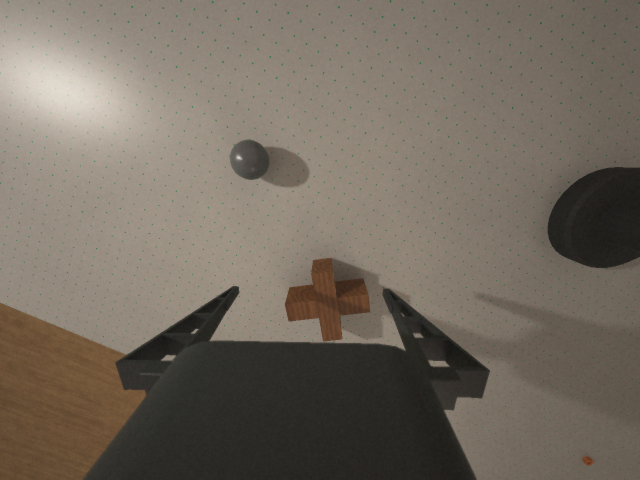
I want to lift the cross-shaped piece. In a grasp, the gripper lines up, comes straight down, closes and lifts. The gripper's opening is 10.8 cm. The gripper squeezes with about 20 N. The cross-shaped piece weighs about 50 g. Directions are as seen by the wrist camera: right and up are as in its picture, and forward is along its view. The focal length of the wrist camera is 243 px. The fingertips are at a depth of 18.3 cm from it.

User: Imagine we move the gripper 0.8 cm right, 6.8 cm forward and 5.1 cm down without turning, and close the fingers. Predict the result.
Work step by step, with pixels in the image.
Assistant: Open fingertips: (269, 325) and (373, 327)
Their height above the table: 1.9 cm
Way in: clear.
The fingers overlap it by 1.4 cm from their tips.
Width at the pads: 1.8 cm
Once gripped, the pads press on it head-on.
Weight: about 50 g
Center of mass: (327, 299), 3.1 cm horizontally from the middle of where it's gripped
The pads can hold that.
Answer: It's held firmly, and lifts cleanly.
